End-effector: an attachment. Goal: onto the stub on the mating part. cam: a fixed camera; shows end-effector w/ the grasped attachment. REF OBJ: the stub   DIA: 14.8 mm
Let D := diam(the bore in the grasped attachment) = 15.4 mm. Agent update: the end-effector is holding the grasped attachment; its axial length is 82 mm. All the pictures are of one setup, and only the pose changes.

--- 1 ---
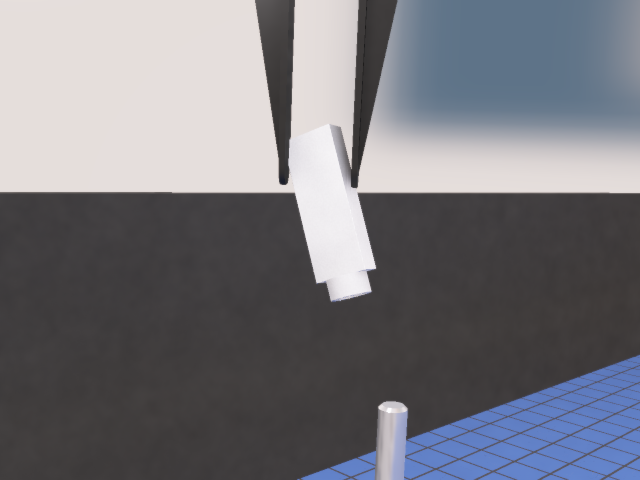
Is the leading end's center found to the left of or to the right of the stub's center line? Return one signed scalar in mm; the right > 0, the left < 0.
-23.2
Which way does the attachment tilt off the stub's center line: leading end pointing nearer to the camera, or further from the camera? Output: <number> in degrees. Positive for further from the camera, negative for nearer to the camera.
-12.8
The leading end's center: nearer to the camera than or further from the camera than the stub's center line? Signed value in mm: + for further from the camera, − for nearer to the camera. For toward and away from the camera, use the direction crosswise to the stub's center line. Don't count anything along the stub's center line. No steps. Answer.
-17.9
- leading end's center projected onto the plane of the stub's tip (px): (345, 413)

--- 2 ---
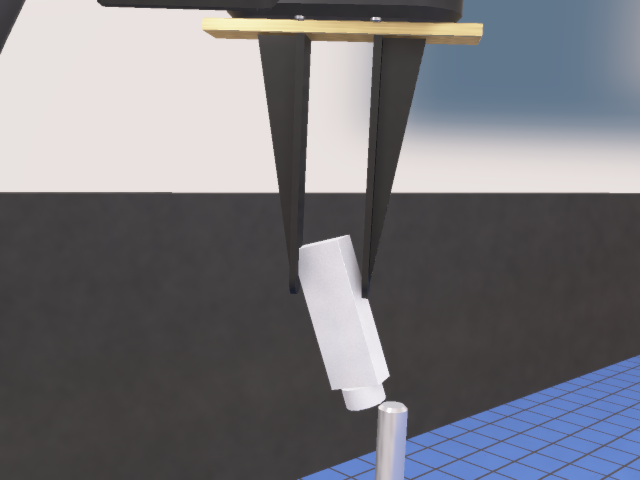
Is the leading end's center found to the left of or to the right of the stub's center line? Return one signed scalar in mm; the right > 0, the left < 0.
-13.4
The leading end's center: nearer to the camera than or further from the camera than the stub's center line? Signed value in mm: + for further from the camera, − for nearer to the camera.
-12.9
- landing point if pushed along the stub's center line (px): (365, 411)

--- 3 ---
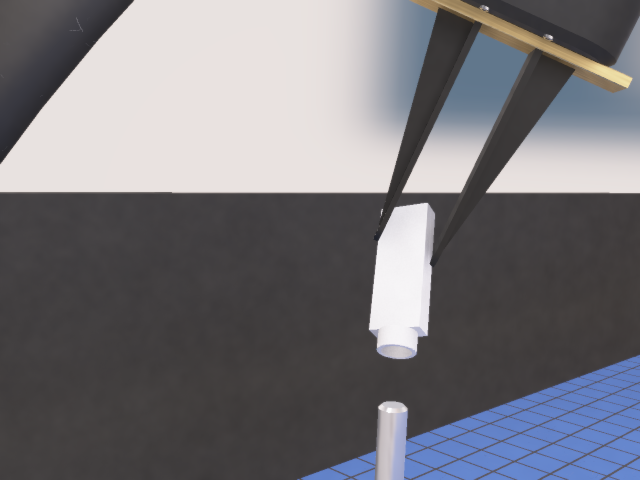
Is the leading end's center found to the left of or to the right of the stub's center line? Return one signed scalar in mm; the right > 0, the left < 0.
0.2
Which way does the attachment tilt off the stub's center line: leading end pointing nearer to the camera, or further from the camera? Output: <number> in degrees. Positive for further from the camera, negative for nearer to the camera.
-34.7
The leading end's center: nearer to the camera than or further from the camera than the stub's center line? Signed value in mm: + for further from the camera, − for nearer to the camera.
-2.6
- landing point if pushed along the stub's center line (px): (393, 406)
